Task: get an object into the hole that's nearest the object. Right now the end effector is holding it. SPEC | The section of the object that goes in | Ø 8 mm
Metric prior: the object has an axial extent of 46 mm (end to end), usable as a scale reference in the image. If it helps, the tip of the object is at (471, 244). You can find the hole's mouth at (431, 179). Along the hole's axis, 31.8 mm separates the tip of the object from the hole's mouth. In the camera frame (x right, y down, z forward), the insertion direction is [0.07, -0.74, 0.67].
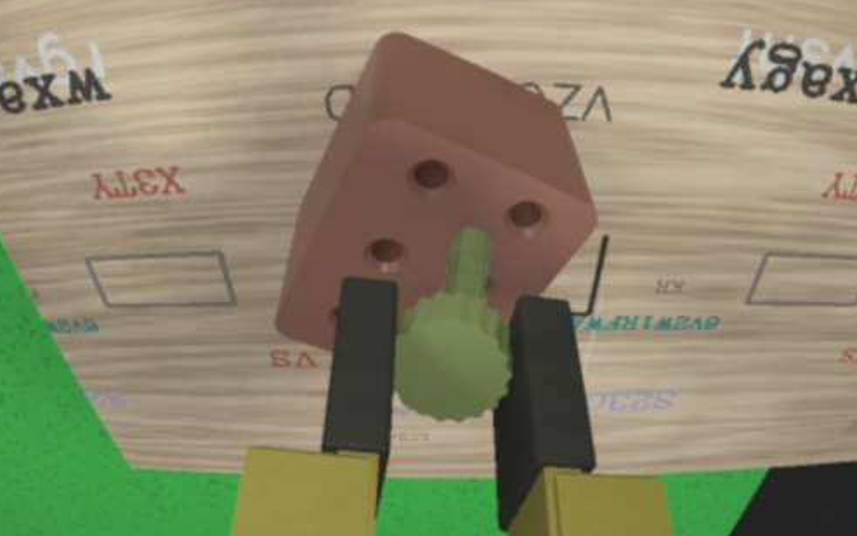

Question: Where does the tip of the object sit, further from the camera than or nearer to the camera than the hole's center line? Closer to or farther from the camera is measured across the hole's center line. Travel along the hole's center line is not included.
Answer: Nearer
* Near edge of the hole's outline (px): (430, 165)
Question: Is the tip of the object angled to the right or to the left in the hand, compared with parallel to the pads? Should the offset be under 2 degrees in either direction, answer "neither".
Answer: Right
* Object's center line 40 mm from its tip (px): (451, 351)
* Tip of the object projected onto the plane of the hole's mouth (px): (464, 161)
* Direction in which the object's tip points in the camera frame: [0.22, -0.53, 0.82]
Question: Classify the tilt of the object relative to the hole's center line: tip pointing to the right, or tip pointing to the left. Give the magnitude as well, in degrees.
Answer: Right, 7 degrees
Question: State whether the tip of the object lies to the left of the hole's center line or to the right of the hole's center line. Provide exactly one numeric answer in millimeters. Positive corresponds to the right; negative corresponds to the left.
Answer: 8.3
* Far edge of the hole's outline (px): (432, 193)
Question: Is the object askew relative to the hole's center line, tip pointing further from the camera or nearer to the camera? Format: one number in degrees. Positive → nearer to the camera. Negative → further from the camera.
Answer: -15
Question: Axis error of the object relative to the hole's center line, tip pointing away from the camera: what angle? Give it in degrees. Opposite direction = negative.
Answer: 15
